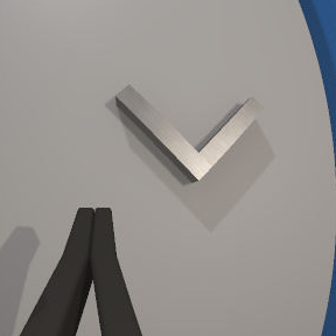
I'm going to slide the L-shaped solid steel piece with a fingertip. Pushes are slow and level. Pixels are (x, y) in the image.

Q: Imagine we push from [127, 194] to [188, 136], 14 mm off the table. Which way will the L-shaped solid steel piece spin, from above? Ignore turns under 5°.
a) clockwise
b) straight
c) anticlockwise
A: b
